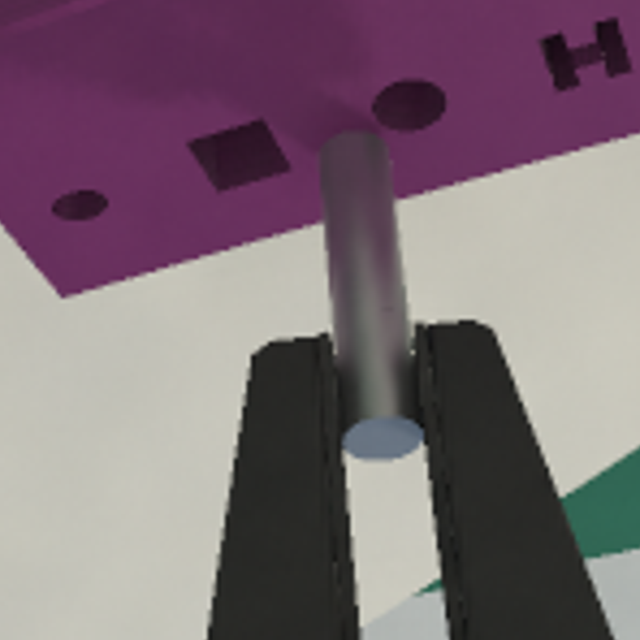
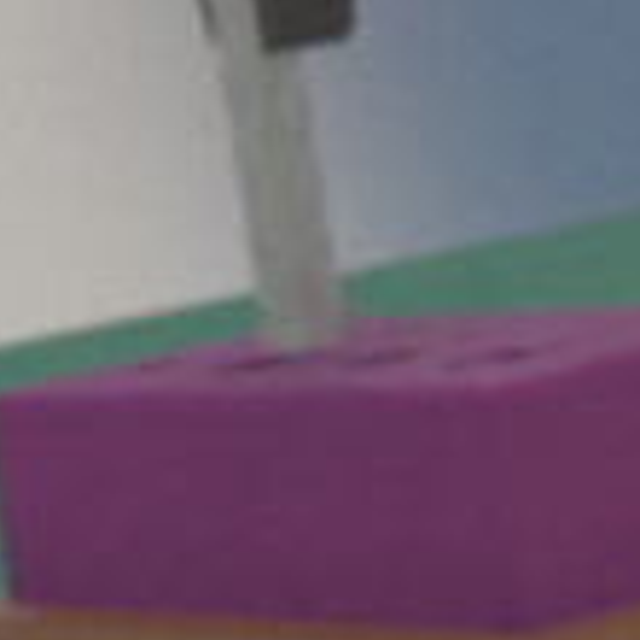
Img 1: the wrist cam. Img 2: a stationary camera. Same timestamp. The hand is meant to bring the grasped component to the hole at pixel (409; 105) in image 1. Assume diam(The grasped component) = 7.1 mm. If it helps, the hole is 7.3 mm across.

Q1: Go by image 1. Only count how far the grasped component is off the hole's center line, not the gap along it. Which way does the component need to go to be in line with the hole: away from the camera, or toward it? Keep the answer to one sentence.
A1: It needs to go toward the camera.
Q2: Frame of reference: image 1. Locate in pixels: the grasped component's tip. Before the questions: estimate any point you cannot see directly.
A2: x=353, y=155
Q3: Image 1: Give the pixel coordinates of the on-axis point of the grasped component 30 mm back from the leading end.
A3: x=380, y=409
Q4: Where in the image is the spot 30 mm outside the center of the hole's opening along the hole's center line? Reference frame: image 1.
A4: x=443, y=356
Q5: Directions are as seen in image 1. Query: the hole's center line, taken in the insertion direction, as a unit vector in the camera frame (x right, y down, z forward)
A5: [-0.12, -0.81, 0.57]
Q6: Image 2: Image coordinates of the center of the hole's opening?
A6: x=379, y=359
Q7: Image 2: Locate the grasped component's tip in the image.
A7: x=305, y=344
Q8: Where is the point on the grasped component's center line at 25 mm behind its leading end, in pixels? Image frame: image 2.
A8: x=259, y=53
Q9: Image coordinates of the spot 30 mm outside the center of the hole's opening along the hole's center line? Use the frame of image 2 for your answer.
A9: x=322, y=6
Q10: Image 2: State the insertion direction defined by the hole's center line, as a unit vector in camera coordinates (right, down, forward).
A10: [0.15, 0.99, 0.06]
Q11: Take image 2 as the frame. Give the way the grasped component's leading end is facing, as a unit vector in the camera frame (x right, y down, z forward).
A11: [0.15, 0.99, 0.06]
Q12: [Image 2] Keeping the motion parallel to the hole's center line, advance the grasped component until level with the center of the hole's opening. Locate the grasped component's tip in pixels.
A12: x=309, y=366
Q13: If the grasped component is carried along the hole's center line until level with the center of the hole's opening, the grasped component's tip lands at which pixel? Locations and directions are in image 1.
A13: x=352, y=141
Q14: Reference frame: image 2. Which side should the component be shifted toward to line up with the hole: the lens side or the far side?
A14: the lens side
